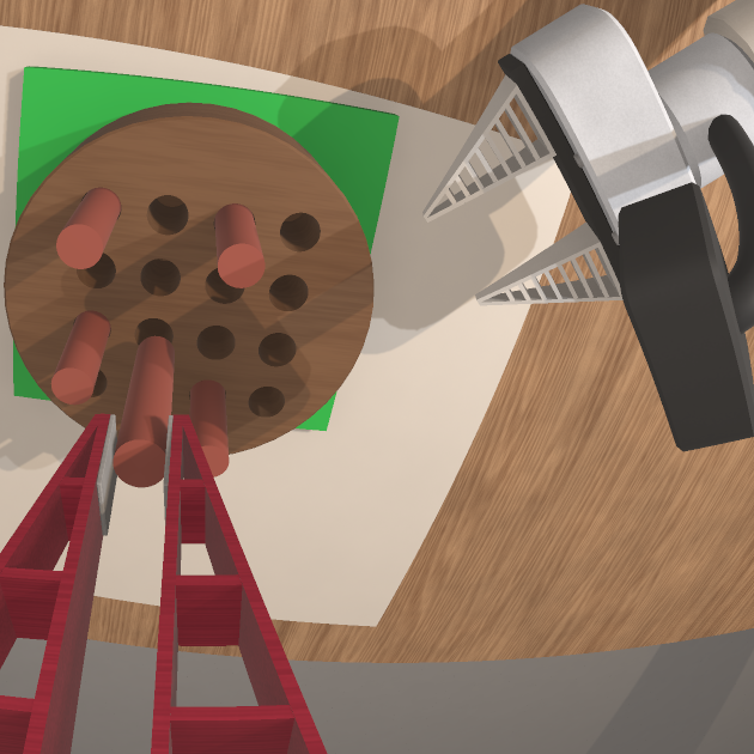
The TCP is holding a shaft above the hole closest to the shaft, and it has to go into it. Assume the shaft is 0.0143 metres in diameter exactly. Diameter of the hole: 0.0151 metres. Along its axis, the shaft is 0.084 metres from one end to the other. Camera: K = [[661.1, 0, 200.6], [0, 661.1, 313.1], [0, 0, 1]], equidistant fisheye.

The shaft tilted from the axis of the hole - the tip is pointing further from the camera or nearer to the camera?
Further

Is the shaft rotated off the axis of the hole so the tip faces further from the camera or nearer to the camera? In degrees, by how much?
8 degrees further

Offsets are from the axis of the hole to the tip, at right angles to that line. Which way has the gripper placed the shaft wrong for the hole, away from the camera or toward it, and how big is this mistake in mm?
Away from the camera, 2 mm.

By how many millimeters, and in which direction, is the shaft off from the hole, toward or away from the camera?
2 mm away from the camera

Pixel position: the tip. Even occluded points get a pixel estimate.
[155, 354]

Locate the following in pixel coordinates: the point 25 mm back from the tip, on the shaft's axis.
[152, 378]

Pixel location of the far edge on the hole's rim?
[151, 352]

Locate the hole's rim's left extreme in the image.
[134, 332]

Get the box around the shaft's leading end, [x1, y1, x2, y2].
[137, 336, 174, 371]

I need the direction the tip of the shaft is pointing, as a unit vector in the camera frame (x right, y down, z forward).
[-0.02, -0.28, 0.96]

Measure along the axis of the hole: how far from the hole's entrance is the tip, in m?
0.012 m

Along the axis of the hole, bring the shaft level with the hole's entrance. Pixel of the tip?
[157, 339]
